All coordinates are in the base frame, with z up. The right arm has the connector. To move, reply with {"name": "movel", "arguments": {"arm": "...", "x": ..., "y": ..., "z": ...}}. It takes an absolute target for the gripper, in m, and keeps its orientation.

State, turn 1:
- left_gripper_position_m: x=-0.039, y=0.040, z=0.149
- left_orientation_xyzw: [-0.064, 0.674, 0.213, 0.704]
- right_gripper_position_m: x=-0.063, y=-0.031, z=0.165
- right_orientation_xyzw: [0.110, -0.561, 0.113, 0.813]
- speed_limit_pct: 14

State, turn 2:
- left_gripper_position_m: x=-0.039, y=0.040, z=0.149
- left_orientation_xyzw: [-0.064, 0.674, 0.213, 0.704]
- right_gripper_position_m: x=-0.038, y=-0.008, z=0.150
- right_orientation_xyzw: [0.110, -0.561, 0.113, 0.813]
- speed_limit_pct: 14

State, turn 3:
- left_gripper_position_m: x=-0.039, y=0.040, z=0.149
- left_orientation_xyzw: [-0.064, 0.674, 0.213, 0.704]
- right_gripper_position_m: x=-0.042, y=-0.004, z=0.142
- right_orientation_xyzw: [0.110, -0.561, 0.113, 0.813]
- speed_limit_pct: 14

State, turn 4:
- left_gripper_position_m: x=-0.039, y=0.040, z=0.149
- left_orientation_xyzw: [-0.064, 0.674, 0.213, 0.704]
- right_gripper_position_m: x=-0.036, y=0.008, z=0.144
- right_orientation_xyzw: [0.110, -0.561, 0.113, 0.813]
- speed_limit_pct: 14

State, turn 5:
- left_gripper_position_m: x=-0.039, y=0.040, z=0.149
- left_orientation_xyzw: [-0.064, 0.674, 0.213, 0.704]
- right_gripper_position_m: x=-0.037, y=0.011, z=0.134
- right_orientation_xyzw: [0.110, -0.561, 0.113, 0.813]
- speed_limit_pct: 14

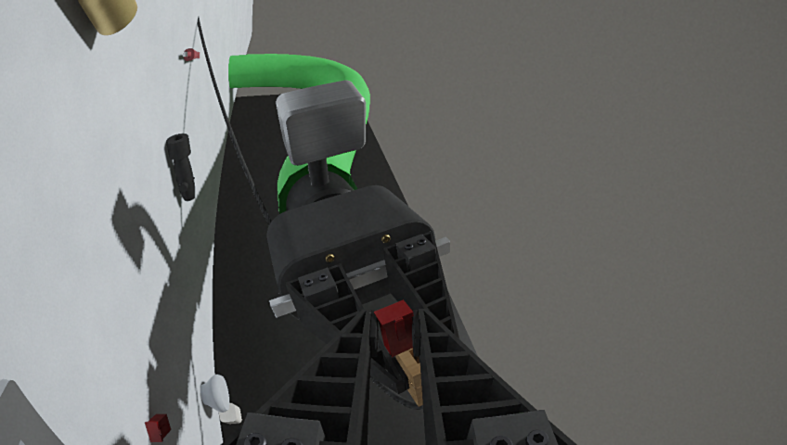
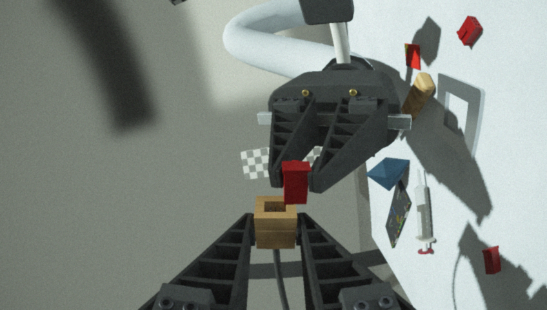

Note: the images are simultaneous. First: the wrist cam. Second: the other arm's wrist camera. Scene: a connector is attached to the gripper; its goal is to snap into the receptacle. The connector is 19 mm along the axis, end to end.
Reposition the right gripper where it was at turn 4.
{"name": "movel", "arguments": {"arm": "right", "x": -0.036, "y": 0.008, "z": 0.144}}

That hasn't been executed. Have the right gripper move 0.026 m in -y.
{"name": "movel", "arguments": {"arm": "right", "x": -0.037, "y": -0.015, "z": 0.134}}

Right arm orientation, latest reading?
[0.110, -0.561, 0.113, 0.813]
